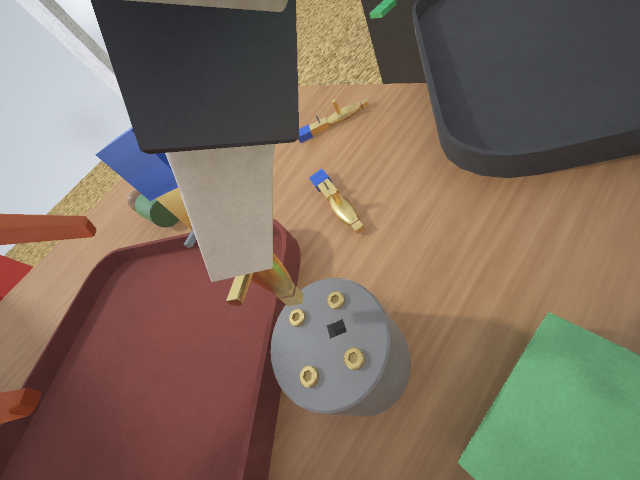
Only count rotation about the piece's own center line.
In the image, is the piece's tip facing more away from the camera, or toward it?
Away
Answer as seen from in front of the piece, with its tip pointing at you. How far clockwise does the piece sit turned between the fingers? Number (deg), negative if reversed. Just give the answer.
-32
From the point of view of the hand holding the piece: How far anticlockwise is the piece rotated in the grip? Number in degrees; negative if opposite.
-32
